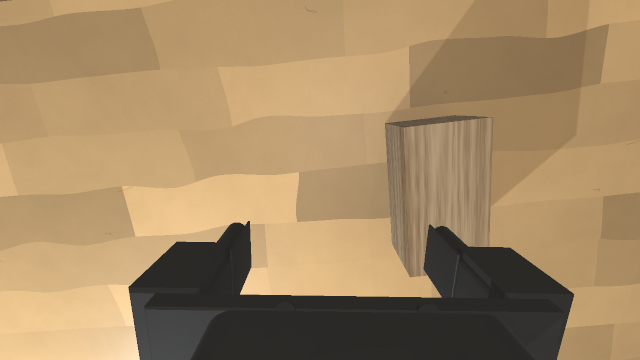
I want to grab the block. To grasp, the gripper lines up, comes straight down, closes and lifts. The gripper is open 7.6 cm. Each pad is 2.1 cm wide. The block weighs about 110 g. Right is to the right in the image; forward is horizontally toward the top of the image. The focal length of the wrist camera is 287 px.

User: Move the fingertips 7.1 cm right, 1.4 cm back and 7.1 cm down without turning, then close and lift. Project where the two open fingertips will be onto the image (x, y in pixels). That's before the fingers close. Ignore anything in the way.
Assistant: (379, 214) and (489, 216)

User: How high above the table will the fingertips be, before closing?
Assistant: 0.9 cm

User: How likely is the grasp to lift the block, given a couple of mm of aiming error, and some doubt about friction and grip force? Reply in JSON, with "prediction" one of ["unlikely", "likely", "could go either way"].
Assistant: {"prediction": "likely"}

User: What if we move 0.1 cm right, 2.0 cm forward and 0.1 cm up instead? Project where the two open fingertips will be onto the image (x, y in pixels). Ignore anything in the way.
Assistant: (249, 201) and (433, 205)

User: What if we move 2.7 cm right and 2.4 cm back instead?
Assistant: (313, 292) and (479, 295)
